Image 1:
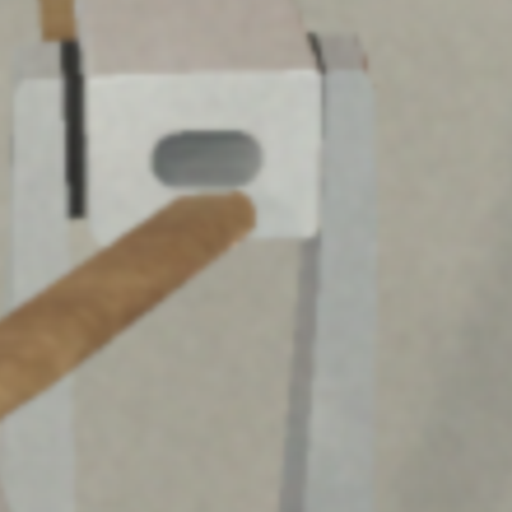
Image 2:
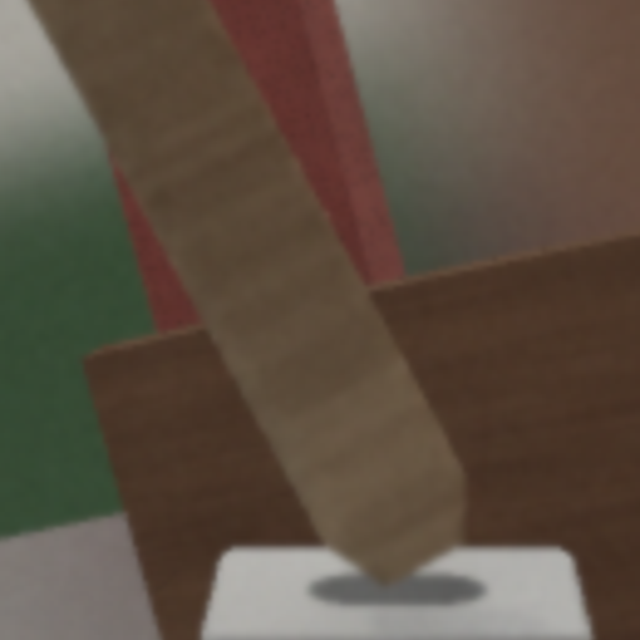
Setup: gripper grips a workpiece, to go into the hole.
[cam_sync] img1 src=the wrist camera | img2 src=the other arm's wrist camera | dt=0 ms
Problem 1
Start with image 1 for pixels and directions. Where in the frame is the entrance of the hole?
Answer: (207, 160)
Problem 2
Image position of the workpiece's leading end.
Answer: (226, 205)
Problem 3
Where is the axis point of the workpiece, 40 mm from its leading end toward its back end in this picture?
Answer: (61, 326)
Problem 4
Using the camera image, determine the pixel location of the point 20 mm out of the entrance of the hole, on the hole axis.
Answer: (224, 243)
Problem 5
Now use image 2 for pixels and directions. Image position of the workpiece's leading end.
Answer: (424, 563)
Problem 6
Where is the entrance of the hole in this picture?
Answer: (397, 589)
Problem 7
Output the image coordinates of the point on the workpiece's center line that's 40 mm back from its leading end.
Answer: (136, 33)
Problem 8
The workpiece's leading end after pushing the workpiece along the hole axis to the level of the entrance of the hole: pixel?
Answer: (423, 607)
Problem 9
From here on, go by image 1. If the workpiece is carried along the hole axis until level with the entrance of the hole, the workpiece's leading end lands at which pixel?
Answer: (223, 193)
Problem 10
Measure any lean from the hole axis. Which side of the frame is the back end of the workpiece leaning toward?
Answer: Left
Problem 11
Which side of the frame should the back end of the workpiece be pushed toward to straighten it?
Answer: Right
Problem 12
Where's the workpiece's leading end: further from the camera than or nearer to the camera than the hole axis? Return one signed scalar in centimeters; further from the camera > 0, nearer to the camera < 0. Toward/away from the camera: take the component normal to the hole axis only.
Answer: 0.43
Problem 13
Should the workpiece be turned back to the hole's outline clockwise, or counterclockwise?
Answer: clockwise
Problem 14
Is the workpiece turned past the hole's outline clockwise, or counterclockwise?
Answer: counterclockwise
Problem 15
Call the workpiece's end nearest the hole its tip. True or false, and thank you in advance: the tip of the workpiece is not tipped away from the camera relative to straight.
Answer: False
